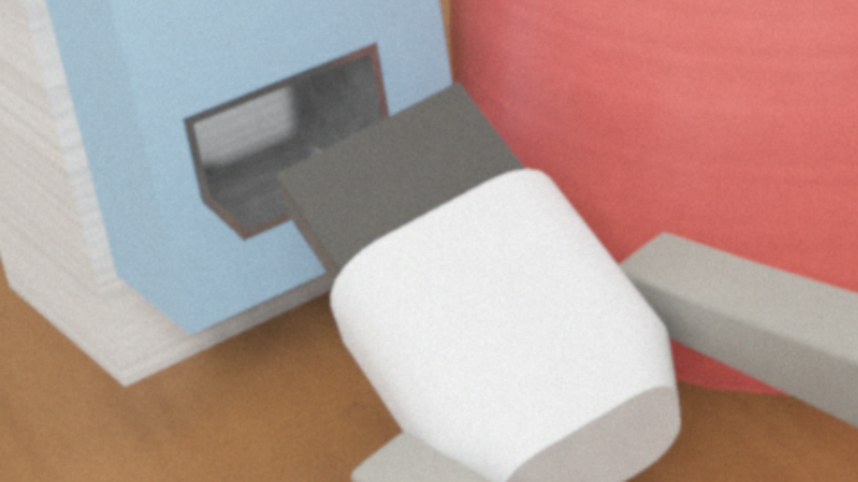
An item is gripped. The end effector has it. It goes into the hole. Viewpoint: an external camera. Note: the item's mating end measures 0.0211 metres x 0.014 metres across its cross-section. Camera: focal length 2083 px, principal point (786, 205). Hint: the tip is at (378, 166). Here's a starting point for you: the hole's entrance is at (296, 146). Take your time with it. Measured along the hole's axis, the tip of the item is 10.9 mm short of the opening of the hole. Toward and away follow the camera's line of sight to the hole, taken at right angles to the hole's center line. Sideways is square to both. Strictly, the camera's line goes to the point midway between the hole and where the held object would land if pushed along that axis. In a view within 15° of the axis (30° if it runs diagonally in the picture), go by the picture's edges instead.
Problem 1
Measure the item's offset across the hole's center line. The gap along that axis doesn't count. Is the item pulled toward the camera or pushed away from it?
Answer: pushed

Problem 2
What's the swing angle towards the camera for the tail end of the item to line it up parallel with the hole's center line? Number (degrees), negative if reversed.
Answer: 13

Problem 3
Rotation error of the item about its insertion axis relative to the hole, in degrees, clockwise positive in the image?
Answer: -13

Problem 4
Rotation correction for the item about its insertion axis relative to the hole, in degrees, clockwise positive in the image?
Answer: +13

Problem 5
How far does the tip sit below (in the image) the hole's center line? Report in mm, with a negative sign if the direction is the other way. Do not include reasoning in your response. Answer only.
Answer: -3

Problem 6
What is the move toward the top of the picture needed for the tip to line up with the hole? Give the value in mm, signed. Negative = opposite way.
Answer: -3
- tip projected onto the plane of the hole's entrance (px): (323, 132)
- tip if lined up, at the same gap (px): (350, 181)
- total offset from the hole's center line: 4 mm
